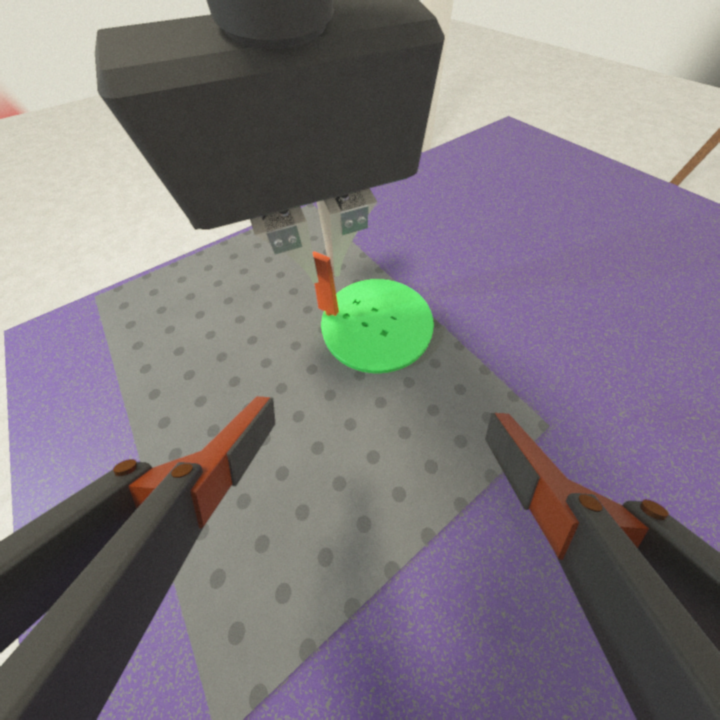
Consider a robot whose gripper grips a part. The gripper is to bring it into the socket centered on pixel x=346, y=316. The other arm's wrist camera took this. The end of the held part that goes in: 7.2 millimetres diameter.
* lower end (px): [329, 313]
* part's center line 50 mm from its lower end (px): [322, 272]
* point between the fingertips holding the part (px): [323, 272]
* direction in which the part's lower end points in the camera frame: [-0.01, 0.54, 0.84]
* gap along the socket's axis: 5.2 mm
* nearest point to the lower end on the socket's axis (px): [345, 312]
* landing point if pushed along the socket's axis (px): [330, 316]
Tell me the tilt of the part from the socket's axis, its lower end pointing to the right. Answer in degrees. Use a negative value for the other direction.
-3
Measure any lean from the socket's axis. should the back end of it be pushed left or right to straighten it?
left
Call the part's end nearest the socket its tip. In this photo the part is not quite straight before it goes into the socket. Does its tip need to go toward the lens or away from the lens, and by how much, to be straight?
Away from the lens, 3°
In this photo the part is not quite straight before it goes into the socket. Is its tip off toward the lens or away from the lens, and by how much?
Toward the lens, 3°
